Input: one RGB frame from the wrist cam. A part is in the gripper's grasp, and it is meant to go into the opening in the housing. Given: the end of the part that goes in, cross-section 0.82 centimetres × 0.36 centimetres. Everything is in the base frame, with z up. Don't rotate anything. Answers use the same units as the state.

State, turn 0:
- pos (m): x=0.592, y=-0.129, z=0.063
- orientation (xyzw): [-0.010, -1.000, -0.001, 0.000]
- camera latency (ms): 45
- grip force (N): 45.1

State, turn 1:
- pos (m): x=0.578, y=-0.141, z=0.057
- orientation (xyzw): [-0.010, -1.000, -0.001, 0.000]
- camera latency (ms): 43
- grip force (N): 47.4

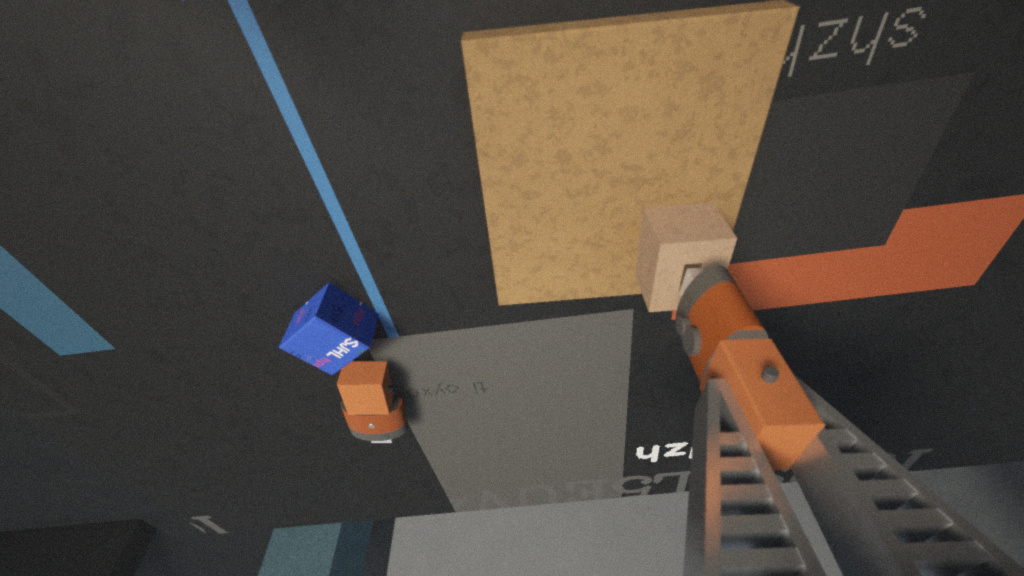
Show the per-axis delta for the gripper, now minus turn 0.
x=-0.014, y=-0.012, z=-0.006
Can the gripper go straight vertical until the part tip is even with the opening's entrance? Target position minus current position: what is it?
x=0.000, y=0.000, z=-0.001
